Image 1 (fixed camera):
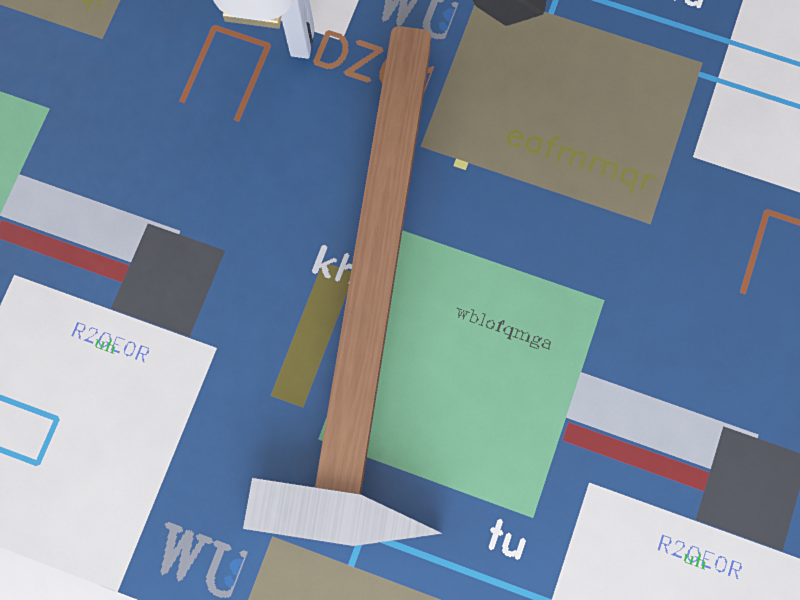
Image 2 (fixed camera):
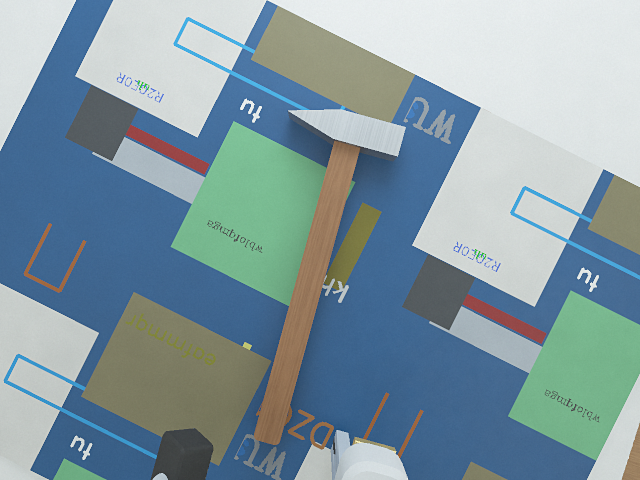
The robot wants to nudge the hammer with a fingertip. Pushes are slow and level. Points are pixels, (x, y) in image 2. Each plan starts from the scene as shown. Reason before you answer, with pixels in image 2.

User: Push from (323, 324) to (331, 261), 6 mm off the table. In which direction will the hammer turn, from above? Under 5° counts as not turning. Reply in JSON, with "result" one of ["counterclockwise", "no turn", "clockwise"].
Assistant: Center of mass: (347, 156)
Looking along the push, its line passes 1 mm left of the center of mass.
That leaves almost no lever to turn it.
Answer: {"result": "no turn"}

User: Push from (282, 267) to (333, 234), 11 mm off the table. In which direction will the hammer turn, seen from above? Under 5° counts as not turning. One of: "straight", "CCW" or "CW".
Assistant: Center of mass: (347, 156)
Looking along the push, its line passes 47 mm right of the center of mass.
Pushing on the right turns it counterclockwise.
Answer: CCW

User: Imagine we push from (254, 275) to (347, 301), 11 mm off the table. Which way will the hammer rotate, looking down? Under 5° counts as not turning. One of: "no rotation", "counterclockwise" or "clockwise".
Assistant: Center of mass: (347, 156)
Looking along the push, its line passes 112 mm right of the center of mass.
Pushing on the right turns it counterclockwise.
Answer: counterclockwise

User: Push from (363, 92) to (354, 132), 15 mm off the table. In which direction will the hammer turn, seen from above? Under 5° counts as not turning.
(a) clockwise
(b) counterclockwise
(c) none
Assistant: Center of mass: (347, 156)
Looking along the push, its line passes 1 mm left of the center of mass.
That leaves almost no lever to turn it.
Answer: c

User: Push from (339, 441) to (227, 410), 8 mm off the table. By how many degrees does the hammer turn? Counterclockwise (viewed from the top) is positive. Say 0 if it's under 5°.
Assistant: Center of mass: (347, 156)
Looking along the push, its line passes 223 mm left of the center of mass.
Pushing on the left turns it clockwise.
Answer: -13

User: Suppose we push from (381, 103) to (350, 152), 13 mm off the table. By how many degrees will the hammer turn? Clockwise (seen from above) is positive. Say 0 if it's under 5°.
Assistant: Center of mass: (347, 156)
Looking along the push, its line passes 1 mm left of the center of mass.
That leaves almost no lever to turn it.
Answer: 0

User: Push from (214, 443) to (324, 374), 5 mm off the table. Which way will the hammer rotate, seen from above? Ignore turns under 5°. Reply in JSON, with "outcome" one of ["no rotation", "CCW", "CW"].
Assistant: Center of mass: (347, 156)
Looking along the push, its line passes 140 mm right of the center of mass.
Pushing on the right turns it counterclockwise.
Answer: {"outcome": "CCW"}

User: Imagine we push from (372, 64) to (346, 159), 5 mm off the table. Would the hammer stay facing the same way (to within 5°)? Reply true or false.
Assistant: Center of mass: (347, 156)
The line of the push goes through the center of mass.
That leaves almost no lever to turn it.
Answer: true
